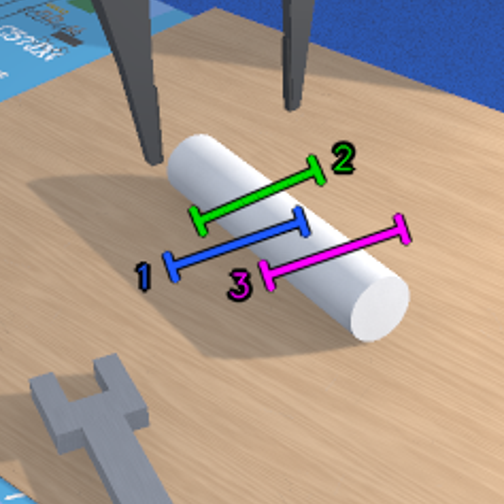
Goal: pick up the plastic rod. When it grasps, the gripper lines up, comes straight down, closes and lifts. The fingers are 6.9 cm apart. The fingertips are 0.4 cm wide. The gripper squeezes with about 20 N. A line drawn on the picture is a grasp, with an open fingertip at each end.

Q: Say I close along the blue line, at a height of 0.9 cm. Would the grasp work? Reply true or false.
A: true
